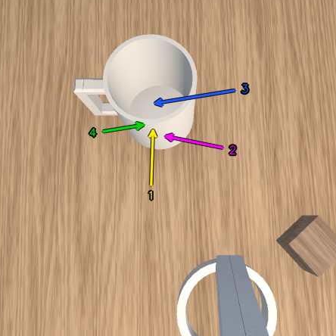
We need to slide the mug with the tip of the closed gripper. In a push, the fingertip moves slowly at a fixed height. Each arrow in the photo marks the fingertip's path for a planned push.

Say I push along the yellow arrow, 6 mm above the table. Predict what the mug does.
It slides along with almost no turn.
